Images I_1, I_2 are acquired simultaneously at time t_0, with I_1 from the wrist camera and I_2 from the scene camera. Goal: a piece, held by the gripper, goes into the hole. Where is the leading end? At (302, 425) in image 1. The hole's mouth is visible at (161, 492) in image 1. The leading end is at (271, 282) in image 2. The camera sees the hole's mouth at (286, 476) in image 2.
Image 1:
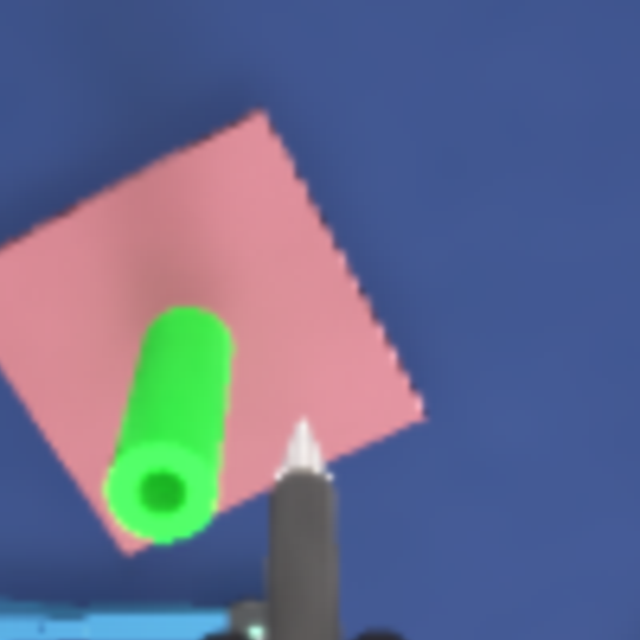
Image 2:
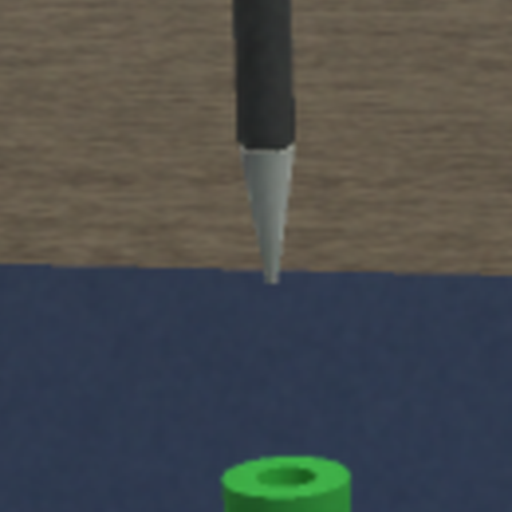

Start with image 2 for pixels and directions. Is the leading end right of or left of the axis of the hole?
left
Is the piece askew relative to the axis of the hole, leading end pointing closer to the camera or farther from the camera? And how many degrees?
0°
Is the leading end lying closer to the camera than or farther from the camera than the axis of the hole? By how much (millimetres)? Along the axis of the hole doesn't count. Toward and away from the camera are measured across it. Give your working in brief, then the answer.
Image 2: leading end at (271, 282), hole at (286, 476)
Image 1: leading end at (302, 425), hole at (161, 492)
Let g be the gap along the axis, d the offset away from image 2's camera, and s the offset to the right in image 2
s ≈ -1.1 mm
In image 2 it looks 28.9 mm out along the axis: 0.95 g + 0.32 d = 28.9
In image 1 it looks -12.9 mm out along the axis: 0.48 g - 0.7 d + 0.53 s = -12.9
Solving: g = 19.9 mm, d = 31.2 mm
So: farther, 31.2 mm
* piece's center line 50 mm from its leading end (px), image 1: (302, 618)
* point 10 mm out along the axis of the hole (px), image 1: (156, 522)
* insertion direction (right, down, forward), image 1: [0.00, -0.54, 0.84]
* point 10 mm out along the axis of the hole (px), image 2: (283, 409)
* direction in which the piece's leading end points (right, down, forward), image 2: [0.01, 0.96, 0.29]
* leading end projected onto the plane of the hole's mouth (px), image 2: (276, 410)
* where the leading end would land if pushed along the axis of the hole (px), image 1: (302, 370)
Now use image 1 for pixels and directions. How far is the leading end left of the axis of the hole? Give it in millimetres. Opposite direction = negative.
-20.4
